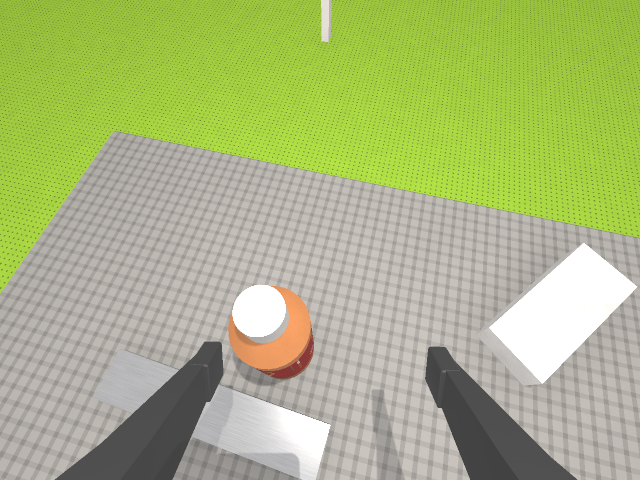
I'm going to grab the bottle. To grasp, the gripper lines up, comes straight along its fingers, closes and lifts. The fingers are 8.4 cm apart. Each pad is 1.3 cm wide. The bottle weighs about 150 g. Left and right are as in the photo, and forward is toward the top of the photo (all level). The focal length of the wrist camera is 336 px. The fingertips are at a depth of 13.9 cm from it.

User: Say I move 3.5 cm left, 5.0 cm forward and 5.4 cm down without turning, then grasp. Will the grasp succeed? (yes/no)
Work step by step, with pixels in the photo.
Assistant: Open fingertips: (200, 285) and (334, 287)
Their height above the table: 10.2 cm
Way in: clear.
The fingers overlap it by 3.9 cm from their tips.
Width at the pads: 2.5 cm
Once gripped, the pads press on it head-on.
Weight: about 150 g
Center of mass: (276, 335)
The pads can hold that.
Answer: yes

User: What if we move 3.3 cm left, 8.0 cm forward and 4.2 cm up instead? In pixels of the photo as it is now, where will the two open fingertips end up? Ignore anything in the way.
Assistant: (141, 140) and (346, 142)

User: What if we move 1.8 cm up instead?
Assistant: (209, 352) and (440, 357)

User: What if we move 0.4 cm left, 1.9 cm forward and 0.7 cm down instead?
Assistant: (223, 317) and (407, 321)

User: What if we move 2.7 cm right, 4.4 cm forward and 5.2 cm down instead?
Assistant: (298, 292) and (436, 295)
